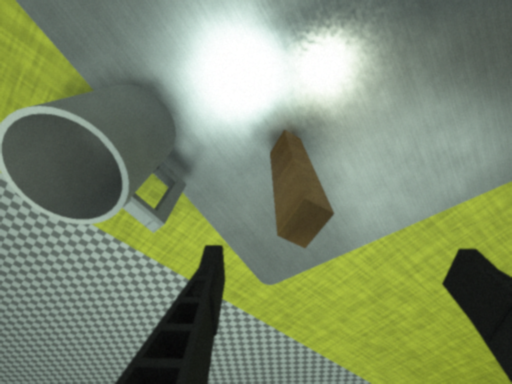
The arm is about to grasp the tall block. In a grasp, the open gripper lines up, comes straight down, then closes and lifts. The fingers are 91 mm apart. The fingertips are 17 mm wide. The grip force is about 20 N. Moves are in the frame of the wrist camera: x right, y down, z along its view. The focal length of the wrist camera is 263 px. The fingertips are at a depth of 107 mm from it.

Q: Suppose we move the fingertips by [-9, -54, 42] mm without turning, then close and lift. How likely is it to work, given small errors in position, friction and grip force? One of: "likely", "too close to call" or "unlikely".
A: unlikely

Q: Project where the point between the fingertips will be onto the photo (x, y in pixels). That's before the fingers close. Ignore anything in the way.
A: [297, 149]

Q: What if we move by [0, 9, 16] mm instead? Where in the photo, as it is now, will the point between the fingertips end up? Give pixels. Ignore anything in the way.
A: [325, 275]

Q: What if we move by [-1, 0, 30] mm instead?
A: [317, 248]

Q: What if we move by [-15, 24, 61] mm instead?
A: [283, 275]

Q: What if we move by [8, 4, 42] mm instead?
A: [327, 251]

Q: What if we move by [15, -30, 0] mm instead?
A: [372, 191]

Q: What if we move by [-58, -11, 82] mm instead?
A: [220, 217]

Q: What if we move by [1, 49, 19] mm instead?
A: [325, 356]

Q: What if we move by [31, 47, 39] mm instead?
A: [371, 330]
